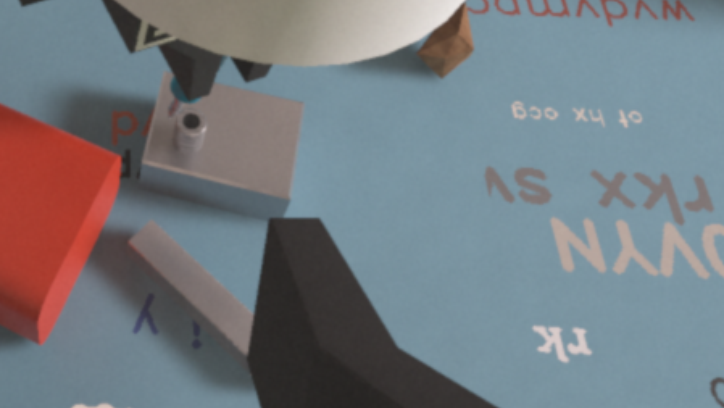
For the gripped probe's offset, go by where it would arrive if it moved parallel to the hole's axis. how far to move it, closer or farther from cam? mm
farther, 5.3 mm
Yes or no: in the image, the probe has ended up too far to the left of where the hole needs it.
Yes
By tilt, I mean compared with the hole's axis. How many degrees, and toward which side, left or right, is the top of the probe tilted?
11 degrees, right
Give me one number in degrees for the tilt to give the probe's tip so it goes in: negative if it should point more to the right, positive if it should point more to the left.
-11°
